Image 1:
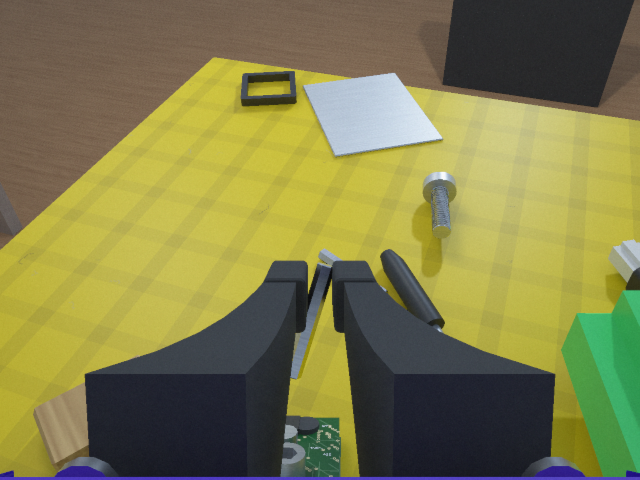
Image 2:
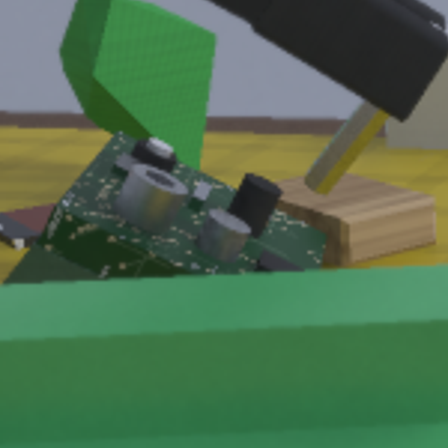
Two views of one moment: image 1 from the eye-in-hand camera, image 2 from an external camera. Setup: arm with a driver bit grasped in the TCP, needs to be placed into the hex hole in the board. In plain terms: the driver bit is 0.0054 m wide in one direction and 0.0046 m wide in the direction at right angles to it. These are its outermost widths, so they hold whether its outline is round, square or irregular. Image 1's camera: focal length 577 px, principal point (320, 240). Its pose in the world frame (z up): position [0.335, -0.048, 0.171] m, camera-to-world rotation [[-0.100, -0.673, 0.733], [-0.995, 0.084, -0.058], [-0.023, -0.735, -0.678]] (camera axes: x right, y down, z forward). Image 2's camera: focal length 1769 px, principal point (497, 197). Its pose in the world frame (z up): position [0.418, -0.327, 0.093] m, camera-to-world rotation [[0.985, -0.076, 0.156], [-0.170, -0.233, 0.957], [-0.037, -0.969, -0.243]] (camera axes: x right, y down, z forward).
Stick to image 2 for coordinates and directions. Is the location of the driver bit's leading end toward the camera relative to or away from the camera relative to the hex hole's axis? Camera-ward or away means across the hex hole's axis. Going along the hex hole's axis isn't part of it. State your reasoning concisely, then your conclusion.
Image 2: tip at (315, 185), hex hole at (160, 179)
Image 1: tip at (292, 376), hex hole at (286, 453)
Let g be the gap along the axis, d the offset away from image 2's camera, and s the offset to the right in image 2
s ≈ 22.7 mm
In image 2 it looks 10.1 mm out along the axis: 0.96 g + 0.27 d - 0.01 s = 10.1
In image 1 it looks 2.0 mm across the axis (right is positive): -0.99 d + 0.12 s = 2.0
Solving: g = 10.6 mm, d = 0.7 mm
=> away
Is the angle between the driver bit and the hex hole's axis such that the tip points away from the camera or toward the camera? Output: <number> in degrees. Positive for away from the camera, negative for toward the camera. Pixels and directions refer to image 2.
17
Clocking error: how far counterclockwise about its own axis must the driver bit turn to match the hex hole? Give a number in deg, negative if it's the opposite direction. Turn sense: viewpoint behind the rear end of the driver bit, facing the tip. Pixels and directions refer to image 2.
-2
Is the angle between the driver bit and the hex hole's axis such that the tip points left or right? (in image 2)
left
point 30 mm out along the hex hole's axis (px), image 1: (284, 345)
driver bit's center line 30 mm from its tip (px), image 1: (322, 279)
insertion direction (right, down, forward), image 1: [0.00, 0.98, 0.22]
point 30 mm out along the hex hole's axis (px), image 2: (242, 15)
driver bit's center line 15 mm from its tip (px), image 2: (366, 120)
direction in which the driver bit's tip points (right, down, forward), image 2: [-0.58, 0.68, 0.45]
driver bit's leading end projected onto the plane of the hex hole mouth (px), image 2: (286, 240)
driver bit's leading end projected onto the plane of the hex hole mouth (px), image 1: (292, 409)
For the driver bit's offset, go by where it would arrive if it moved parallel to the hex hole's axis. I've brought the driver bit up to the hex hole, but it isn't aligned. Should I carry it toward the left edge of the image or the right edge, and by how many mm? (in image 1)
The left edge, 1.9 mm
